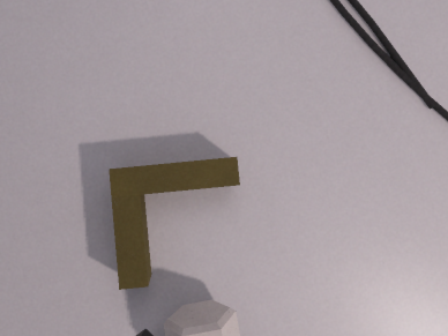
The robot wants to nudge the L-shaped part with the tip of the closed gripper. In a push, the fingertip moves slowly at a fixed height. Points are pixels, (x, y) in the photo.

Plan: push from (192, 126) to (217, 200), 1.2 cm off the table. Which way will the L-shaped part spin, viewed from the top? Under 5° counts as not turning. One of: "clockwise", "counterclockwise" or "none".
clockwise
